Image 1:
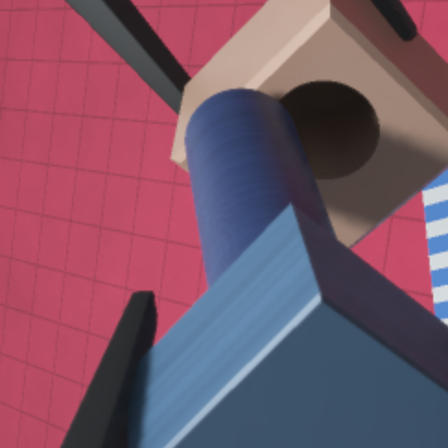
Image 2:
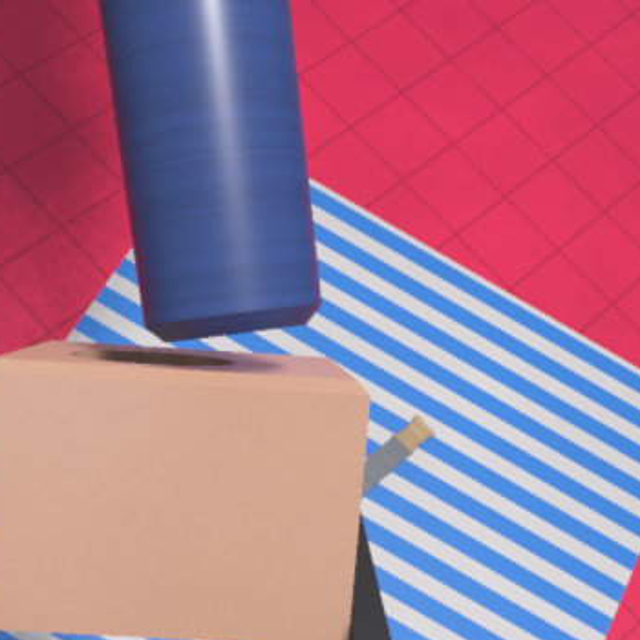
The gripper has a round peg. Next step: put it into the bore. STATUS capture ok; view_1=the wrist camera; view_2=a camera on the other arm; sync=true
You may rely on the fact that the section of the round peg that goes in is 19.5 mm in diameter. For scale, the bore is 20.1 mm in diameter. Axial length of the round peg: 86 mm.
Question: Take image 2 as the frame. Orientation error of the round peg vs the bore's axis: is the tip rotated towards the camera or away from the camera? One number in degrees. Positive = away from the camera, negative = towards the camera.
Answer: -3.5
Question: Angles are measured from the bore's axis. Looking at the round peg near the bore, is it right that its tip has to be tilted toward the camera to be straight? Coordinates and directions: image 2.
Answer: No
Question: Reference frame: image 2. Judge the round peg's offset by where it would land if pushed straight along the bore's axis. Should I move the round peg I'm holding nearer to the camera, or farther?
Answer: I should move it farther.
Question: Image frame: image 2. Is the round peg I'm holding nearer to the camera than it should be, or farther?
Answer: It's nearer than it should be.
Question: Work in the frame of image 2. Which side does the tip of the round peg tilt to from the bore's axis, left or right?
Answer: right
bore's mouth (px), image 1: (324,131)
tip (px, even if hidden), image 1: (240,137)
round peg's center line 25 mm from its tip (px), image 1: (257,203)
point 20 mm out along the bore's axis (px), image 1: (325,192)
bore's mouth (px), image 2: (153,357)
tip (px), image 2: (235,333)
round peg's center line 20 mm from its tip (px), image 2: (211,141)
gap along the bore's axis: 3.9 mm
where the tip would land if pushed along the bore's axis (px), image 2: (233,370)
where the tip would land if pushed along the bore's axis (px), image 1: (241,126)
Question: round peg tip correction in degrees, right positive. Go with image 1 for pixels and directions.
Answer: 9.2
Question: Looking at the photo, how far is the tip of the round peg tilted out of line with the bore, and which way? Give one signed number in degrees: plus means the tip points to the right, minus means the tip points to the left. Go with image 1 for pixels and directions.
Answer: -9.2°
